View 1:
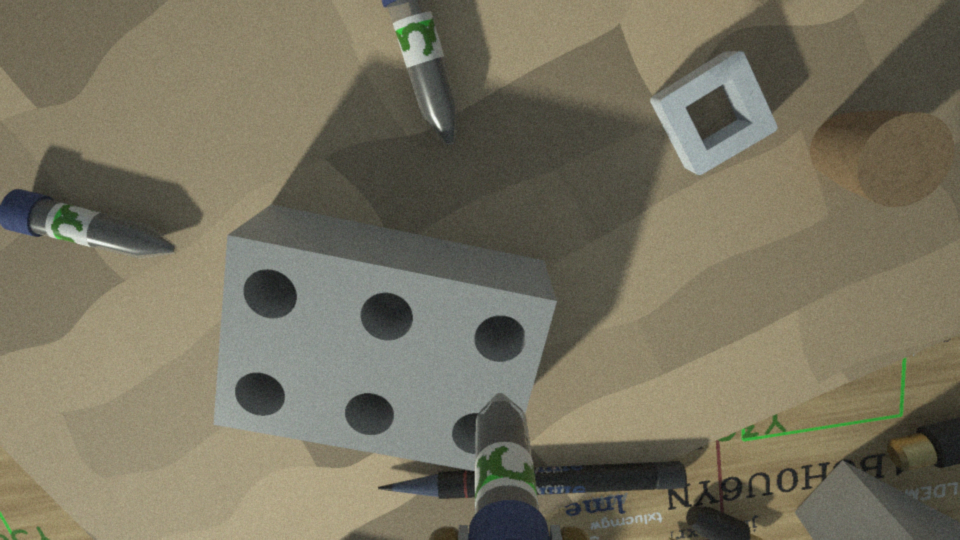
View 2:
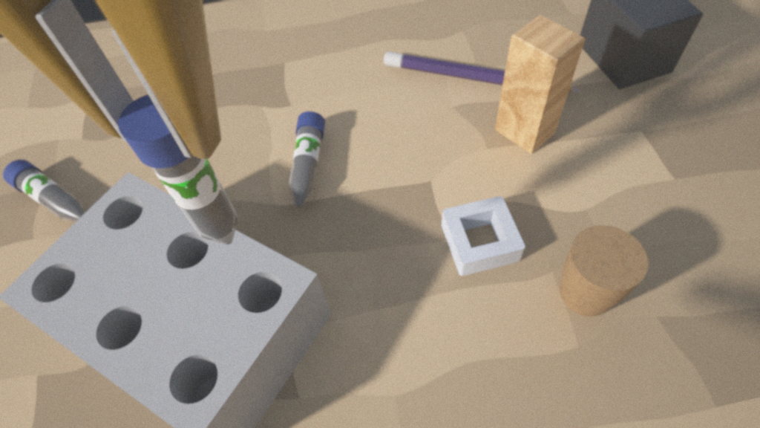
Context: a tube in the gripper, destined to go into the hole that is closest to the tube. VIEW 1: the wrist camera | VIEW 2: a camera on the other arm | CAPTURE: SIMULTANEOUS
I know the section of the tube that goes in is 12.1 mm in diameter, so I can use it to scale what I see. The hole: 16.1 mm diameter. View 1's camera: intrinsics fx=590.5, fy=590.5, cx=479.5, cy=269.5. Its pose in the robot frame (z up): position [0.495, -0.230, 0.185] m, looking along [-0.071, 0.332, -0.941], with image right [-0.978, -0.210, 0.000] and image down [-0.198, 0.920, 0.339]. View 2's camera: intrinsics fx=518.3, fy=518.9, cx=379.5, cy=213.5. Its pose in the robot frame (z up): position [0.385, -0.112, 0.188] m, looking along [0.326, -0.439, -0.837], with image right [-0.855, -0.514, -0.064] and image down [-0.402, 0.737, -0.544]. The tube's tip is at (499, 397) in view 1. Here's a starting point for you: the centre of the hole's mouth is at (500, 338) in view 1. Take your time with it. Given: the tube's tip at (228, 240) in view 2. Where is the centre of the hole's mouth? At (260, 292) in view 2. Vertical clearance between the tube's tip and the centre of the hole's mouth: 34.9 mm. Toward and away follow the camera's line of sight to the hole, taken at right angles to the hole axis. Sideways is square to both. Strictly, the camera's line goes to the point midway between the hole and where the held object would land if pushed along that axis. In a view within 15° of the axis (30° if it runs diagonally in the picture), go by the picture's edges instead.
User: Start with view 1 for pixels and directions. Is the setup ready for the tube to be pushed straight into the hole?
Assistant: Yes. It's lined up and straight, so push it straight in.
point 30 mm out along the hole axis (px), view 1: (503, 390)
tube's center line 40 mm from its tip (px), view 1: (507, 512)
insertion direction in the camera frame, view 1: [0.00, -0.34, 0.94]
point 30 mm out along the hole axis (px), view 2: (235, 251)
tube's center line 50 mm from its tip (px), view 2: (159, 128)
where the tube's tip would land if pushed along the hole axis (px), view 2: (258, 289)
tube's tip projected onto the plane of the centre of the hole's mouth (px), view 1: (496, 336)
